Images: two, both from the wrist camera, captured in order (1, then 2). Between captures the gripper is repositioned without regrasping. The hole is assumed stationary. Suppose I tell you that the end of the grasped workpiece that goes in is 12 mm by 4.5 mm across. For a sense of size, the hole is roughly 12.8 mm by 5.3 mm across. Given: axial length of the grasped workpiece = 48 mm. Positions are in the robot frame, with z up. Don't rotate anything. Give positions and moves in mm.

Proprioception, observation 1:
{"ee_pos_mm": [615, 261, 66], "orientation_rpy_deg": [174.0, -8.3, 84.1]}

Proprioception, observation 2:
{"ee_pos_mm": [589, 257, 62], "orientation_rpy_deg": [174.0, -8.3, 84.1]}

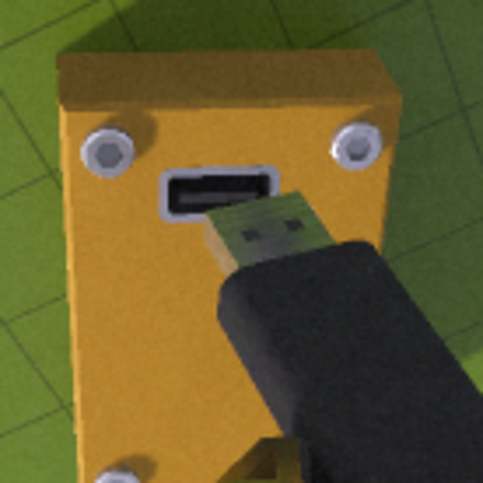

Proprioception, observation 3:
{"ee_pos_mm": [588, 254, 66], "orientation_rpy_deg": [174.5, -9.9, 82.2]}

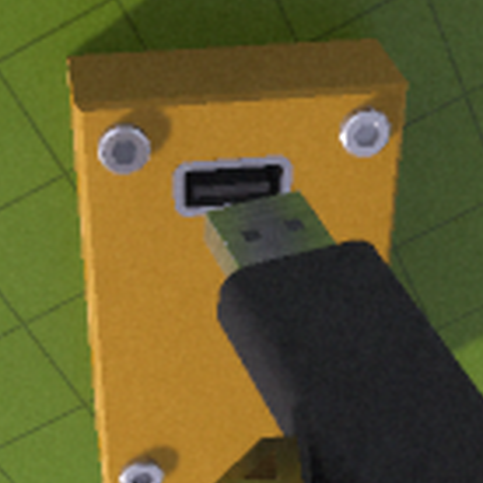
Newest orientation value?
[174.5, -9.9, 82.2]
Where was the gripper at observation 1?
[615, 261, 66]
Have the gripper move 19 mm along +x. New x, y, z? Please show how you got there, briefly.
Now at [588, 254, 66]
Move by [19, 0, 0]
x: 588 + 19 = 607
y: 254 + 0 = 254
z: 66 + 0 = 66
Answer: [607, 254, 66]
